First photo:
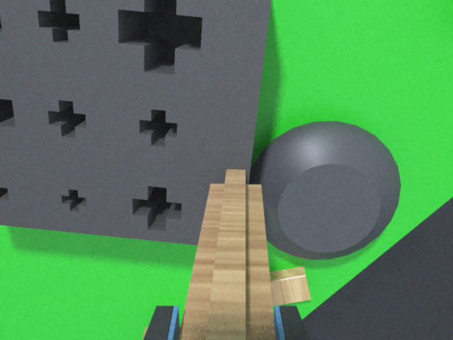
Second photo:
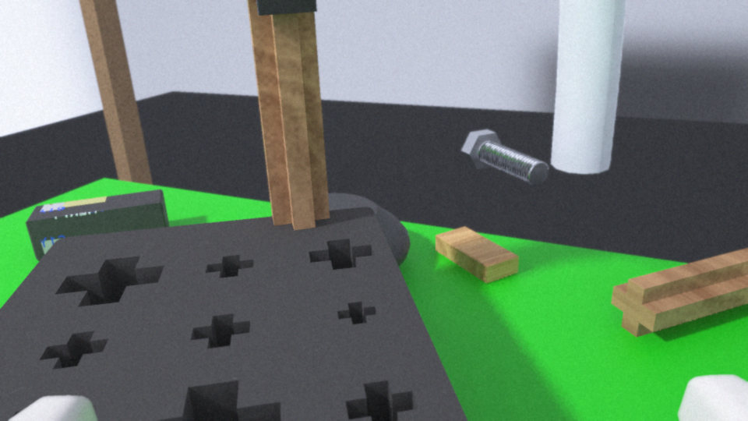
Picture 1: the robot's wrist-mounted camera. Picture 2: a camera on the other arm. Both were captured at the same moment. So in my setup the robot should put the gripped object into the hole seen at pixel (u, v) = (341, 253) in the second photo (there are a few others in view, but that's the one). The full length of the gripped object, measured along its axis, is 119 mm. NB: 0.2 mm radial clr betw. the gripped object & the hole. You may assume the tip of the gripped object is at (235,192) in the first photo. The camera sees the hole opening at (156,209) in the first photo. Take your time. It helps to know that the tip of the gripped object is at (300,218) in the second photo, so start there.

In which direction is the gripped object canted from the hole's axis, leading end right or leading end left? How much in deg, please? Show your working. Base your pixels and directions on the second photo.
Leading end at (300,218)
50 mm back along its center line: (291,115)
If it were straight, that would be at (291,115)
The difference has a component of 0.0 px left
At about 2.25 px/mm, that's 0.0 / 2.25 = 0.0 mm
Its rear end leans asin(0.0 / 50) = 0° that way
=> 0°
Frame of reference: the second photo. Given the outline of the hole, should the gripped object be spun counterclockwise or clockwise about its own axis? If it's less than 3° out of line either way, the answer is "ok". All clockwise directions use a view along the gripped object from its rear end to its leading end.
Clockwise
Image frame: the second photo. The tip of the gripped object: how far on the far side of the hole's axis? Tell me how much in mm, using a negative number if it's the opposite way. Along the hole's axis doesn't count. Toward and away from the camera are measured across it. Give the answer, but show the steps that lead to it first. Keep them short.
The second photo: leading end at (300,218), hole at (341,253)
The first photo: leading end at (235,192), hole at (156,209)
Let g be the gap along the axis, d the offset away from the second photo's camera, and s the offset to the right in the second photo
s ≈ -16.8 mm
In the second photo it looks 18.4 mm out along the axis: 0.89 g + 0.45 d + 0.02 s = 18.4
In the first photo it looks 33.8 mm across the axis (right is positive): 0.95 d + 0.31 s = 33.8
Solving: g = 0.3 mm, d = 41.1 mm
=> 41.1
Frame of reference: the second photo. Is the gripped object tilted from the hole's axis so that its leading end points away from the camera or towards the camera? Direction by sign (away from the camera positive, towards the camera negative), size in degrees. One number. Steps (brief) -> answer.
Leading end at (300,218)
50 mm back along its center line: (291,115)
If it were straight, that would be at (291,115)
The difference has a component of 0.0 px away from the camera
At about 0.5 px/mm, that's 0.0 / 0.5 = 0.0 mm
Its rear end leans asin(0.0 / 50) = 0° that way
=> 0
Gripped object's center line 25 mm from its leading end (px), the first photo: (234,216)
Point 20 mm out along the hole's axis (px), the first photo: (147,228)
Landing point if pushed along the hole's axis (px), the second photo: (300,218)
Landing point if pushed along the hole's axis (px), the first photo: (235,192)
